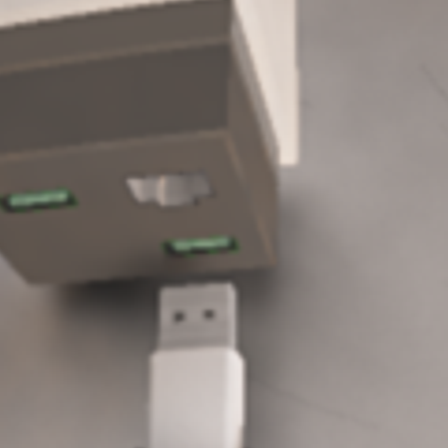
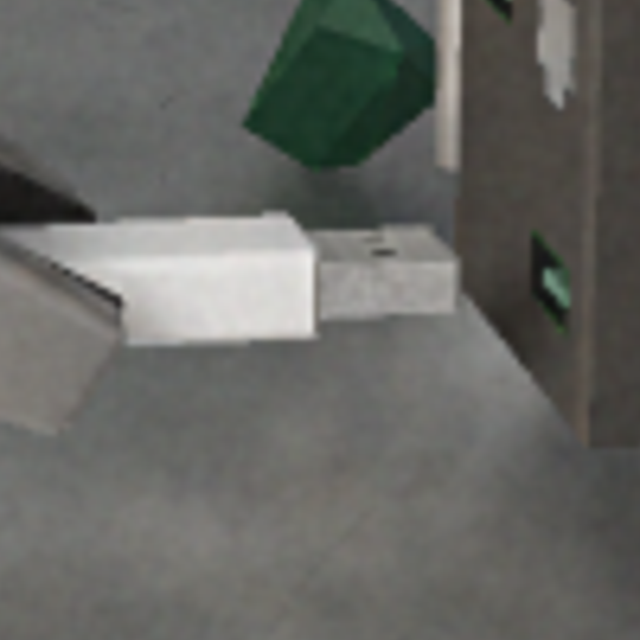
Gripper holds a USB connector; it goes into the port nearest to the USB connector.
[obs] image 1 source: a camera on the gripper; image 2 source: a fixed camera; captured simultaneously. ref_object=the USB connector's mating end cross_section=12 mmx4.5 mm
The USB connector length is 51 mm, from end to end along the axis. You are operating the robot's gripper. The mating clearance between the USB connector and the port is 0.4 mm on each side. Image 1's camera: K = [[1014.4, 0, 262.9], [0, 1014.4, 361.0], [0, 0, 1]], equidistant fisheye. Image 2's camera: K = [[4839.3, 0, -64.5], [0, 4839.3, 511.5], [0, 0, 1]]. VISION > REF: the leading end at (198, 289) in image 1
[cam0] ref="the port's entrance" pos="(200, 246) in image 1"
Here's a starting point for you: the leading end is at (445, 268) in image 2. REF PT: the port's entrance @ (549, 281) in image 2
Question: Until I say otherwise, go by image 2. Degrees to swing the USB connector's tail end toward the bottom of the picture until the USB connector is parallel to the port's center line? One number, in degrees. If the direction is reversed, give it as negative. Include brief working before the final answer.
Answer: Leading end at (445, 268)
20 mm back along its center line: (210, 279)
If it were straight, that would be at (210, 279)
The difference has a component of 0.0 px toward the top of the picture
At about 11.99 px/mm, that's 0.0 / 11.99 = 0.0 mm
Its tail end leans asin(0.0 / 20) = 0° that way
Answer: 0
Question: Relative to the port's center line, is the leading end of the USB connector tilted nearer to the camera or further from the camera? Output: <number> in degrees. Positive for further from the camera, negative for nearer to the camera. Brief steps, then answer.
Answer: If it were straight, the USB connector would be seen about 78° from end-on
It's seen about 78° from end-on
Its tail end leans 78 - 78 = 0°
Answer: 0
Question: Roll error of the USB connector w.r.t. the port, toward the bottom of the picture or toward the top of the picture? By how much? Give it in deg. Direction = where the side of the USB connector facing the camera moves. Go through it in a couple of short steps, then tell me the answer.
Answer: Across its leading end, its midline runs from (445, 294) to (445, 242)
Matched to the port, that would run from (445, 294) to (446, 243)
So it's rolled about 1° toward the top of the picture
Answer: 1° up
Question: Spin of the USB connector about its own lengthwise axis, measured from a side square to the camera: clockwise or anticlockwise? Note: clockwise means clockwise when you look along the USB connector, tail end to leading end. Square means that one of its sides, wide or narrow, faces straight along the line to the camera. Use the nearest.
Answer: Clockwise
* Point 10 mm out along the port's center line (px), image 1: (198, 298)
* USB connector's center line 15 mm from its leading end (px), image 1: (196, 373)
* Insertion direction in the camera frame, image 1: [0.00, -0.94, 0.34]
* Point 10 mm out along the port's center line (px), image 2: (432, 286)
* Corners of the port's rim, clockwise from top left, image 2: (532, 231), (568, 272), (566, 333), (531, 290)
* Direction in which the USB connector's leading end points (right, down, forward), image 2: [0.99, -0.05, 0.10]
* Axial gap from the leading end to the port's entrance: 9.0 mm
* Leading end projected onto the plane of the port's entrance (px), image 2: (550, 264)
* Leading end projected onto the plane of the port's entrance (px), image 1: (199, 242)
